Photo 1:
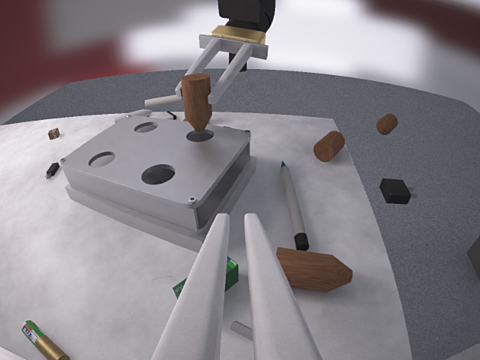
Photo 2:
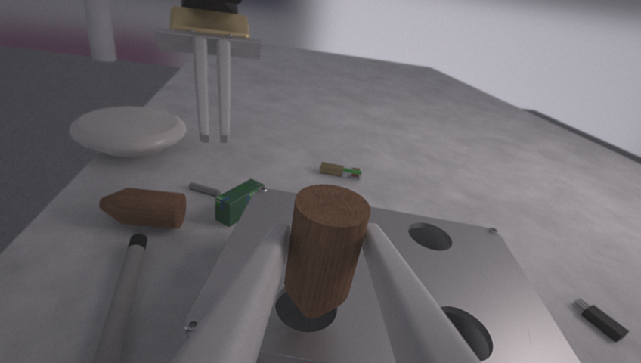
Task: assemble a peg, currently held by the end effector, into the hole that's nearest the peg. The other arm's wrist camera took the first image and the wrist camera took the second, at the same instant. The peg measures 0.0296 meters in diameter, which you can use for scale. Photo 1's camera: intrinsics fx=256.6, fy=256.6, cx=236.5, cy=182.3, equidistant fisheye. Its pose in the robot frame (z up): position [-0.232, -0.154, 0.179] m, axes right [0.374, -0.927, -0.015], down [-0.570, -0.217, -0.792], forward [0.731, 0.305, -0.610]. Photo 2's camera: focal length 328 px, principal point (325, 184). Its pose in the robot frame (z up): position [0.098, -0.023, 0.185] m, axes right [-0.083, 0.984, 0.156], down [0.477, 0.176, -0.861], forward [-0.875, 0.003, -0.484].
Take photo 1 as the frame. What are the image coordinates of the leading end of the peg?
(199, 129)
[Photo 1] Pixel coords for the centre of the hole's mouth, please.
(200, 135)
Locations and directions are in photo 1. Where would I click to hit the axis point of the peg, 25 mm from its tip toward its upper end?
(198, 109)
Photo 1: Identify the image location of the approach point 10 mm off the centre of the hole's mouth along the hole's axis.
(199, 126)
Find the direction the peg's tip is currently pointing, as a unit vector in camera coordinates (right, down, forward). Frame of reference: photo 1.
[0.01, 0.79, 0.61]
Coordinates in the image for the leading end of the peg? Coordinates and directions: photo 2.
(312, 309)
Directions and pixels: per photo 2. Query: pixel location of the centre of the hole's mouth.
(306, 304)
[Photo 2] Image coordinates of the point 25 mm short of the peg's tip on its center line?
(319, 271)
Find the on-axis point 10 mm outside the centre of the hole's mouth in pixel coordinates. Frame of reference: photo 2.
(309, 290)
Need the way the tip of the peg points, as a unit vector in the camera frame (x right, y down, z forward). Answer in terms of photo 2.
[-0.16, 0.86, 0.48]
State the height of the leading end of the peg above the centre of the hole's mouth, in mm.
4
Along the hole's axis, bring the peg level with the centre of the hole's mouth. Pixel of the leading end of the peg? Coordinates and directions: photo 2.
(311, 314)
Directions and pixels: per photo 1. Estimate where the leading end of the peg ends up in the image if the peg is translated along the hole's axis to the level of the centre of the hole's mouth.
(200, 132)
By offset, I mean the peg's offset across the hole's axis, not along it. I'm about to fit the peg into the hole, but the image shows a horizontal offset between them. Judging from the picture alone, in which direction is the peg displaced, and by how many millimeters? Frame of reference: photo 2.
Right, 3 mm.
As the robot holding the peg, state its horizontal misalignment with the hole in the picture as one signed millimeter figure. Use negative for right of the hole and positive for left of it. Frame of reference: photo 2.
-3 mm
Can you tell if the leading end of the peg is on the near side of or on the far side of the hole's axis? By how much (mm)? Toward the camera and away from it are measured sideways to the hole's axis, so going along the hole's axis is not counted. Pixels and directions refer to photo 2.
5 mm to the near side
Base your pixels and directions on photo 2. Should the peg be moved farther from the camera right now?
Yes
